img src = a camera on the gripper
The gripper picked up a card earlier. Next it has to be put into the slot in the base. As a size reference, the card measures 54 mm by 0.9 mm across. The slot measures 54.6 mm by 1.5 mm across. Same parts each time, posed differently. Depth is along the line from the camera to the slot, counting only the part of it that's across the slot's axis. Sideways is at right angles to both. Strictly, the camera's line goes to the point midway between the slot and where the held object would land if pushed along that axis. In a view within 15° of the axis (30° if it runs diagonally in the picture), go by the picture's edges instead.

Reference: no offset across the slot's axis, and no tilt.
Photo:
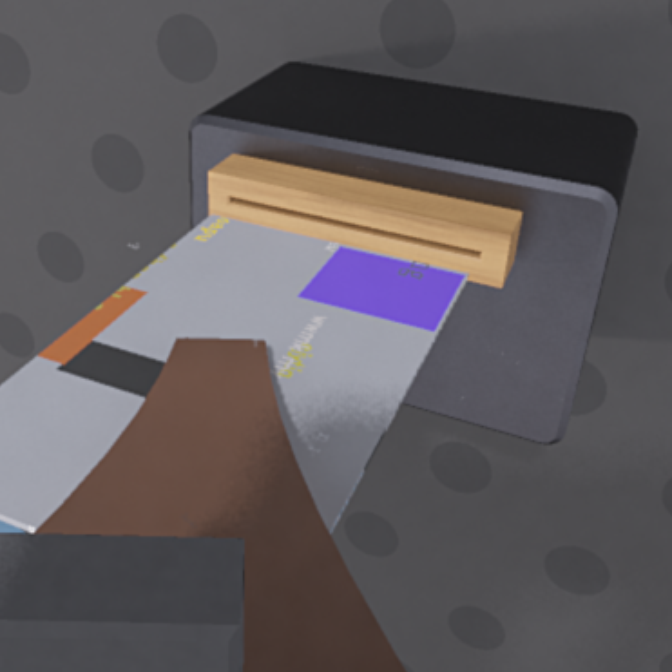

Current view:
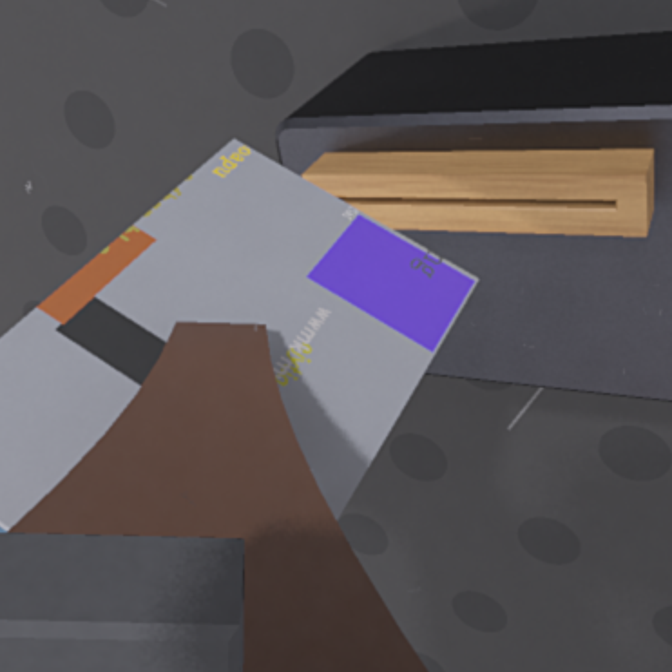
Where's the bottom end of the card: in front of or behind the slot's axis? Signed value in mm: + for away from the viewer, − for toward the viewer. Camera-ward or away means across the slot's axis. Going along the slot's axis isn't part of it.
10.8

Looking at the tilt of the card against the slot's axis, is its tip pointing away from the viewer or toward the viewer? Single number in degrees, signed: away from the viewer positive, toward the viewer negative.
-6.5

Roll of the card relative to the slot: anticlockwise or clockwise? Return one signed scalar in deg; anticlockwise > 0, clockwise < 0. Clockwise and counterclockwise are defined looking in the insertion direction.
-31.0
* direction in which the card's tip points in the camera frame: [0.48, -0.54, 0.69]

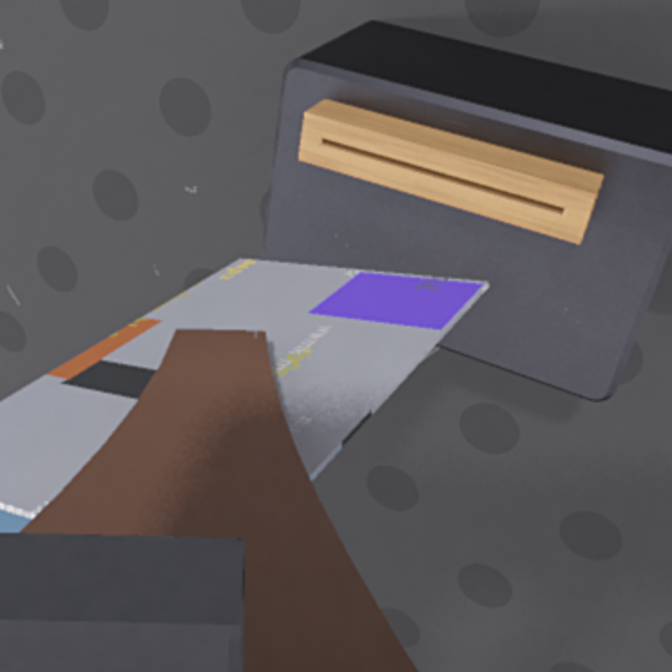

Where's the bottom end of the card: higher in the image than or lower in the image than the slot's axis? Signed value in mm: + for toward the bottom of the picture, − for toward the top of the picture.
10.9

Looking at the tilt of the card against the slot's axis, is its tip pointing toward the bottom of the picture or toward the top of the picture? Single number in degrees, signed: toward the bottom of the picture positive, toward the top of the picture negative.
3.7

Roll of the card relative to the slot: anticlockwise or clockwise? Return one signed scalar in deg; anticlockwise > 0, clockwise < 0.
16.4
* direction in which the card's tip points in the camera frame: [0.50, -0.33, 0.80]
